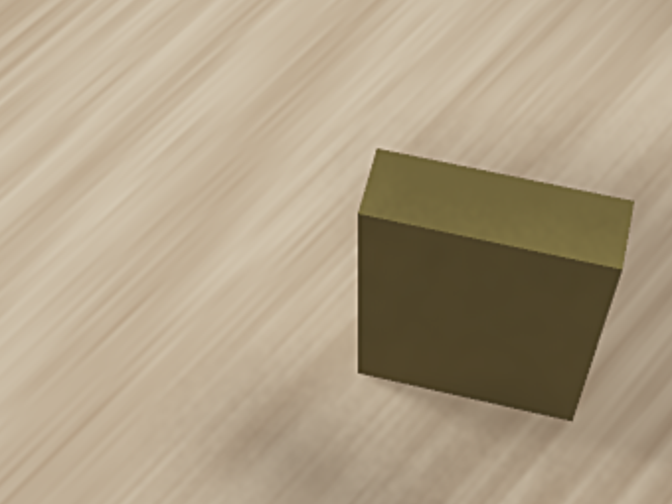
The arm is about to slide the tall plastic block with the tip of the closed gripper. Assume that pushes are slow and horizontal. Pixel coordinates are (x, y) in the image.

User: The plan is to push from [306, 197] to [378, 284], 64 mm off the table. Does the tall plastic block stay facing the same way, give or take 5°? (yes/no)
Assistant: no

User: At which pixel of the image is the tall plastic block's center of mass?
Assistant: [482, 295]

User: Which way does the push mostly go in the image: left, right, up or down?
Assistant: down
